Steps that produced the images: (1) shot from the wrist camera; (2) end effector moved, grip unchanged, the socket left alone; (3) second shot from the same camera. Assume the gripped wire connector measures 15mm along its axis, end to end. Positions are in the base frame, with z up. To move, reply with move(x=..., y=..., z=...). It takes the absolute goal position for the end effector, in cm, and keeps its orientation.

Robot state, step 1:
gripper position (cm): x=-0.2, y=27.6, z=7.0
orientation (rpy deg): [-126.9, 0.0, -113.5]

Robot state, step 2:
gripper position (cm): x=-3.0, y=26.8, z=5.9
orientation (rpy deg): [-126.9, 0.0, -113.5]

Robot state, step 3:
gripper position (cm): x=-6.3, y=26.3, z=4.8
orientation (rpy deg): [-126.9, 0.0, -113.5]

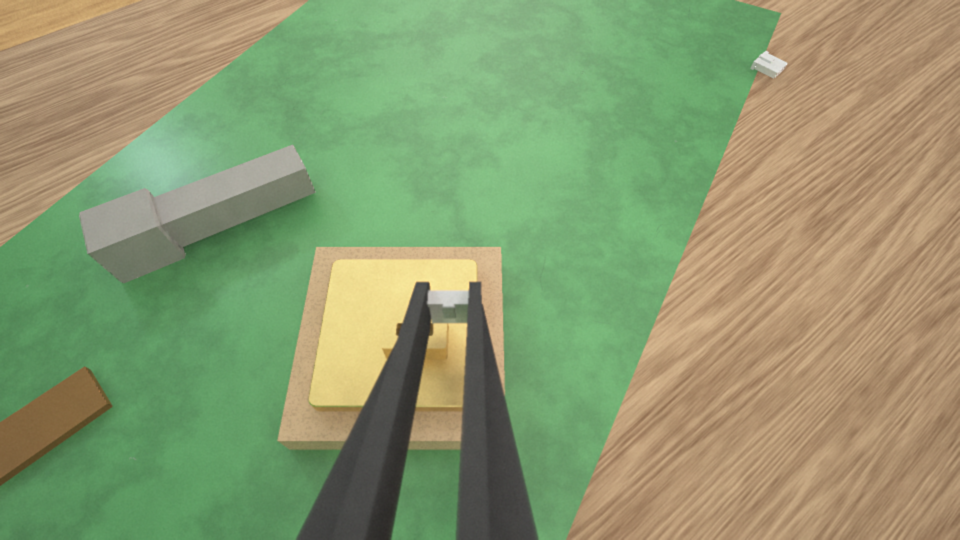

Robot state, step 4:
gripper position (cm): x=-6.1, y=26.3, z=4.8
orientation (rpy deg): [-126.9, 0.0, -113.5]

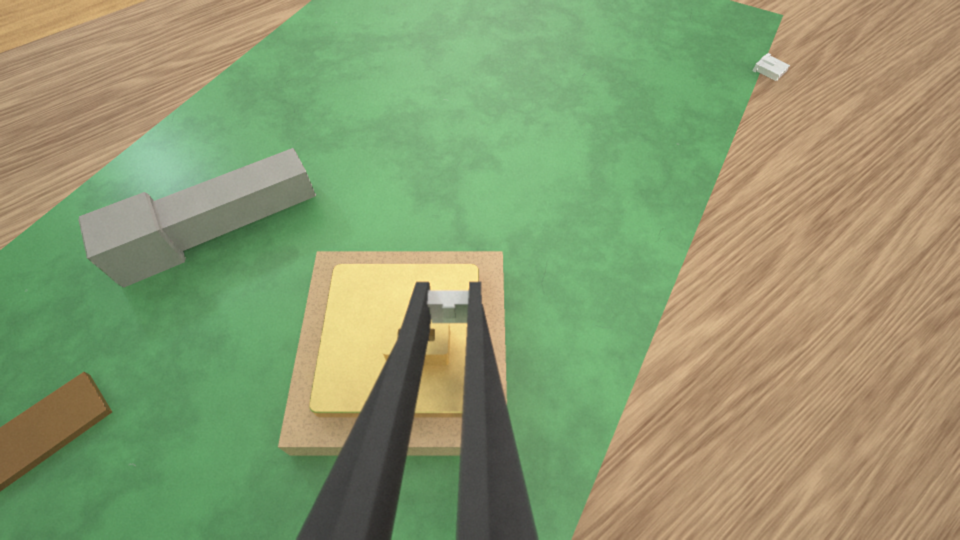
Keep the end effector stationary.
move(x=-6.1, y=26.3, z=4.8)
